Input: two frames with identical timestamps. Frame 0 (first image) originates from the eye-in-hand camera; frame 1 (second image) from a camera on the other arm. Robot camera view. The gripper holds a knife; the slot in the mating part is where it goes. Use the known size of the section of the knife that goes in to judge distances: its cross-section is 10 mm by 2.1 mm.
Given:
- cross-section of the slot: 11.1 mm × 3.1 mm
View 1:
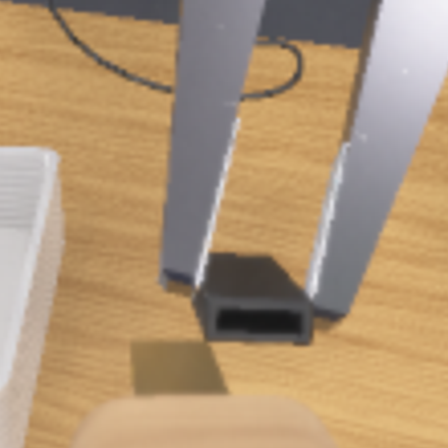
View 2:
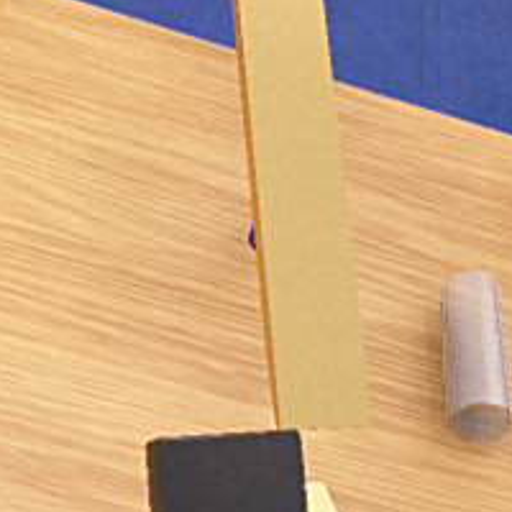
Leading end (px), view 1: (167, 344)
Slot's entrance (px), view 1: (259, 321)
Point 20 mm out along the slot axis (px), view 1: (277, 349)
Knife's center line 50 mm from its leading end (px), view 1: (189, 436)
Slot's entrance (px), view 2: (221, 434)
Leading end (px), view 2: (323, 428)
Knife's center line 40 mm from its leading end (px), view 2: (284, 61)
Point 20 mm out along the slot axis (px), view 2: (204, 231)
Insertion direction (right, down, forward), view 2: [0.07, 0.97, -0.21]
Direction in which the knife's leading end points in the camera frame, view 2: [0.07, 0.97, -0.21]
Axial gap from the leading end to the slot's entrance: 0.02 cm
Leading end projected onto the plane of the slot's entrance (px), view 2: (323, 430)
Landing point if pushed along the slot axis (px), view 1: (167, 343)
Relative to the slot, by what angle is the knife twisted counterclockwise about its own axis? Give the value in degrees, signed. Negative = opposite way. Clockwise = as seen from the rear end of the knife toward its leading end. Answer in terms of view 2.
3
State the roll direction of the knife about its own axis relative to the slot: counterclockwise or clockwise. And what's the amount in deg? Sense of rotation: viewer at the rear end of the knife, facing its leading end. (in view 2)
Counterclockwise, 3°
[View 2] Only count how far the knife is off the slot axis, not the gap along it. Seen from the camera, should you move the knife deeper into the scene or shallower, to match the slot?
Shallower
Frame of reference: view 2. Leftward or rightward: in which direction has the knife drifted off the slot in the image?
Rightward
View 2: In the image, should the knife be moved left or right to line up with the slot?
Left
